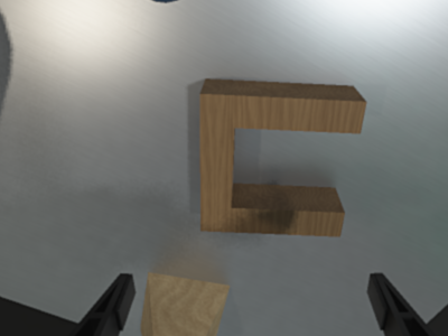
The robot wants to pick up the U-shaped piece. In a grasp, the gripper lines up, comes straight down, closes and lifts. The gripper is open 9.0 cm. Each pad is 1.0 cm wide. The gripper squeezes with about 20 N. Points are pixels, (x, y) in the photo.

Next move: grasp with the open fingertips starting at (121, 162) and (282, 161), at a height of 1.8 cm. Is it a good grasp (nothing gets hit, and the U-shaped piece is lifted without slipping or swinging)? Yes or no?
Yes
